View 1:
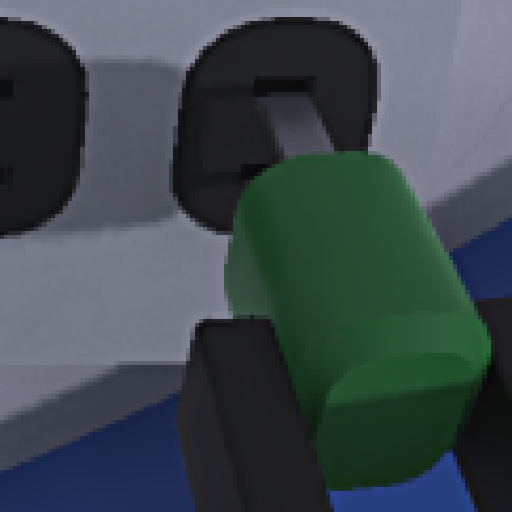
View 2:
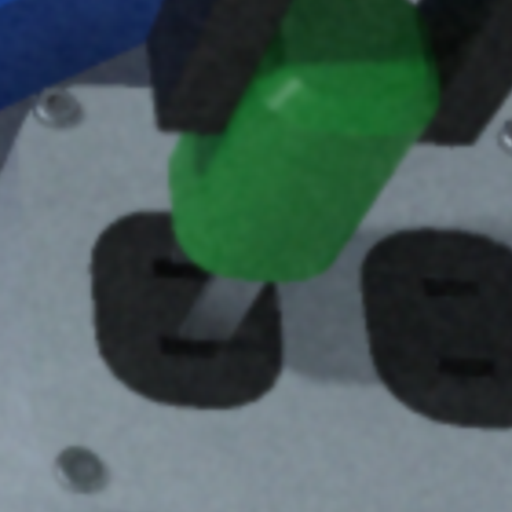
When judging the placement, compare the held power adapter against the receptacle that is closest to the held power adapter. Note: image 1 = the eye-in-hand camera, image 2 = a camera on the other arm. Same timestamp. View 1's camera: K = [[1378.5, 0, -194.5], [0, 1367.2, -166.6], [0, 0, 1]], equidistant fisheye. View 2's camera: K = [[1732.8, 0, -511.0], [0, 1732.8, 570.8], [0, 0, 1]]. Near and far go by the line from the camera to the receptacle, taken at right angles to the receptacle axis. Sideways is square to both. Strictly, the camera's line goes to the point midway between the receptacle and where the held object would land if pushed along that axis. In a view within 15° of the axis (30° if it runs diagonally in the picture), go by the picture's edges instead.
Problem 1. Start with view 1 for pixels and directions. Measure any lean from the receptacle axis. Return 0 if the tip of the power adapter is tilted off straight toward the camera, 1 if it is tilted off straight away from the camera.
0
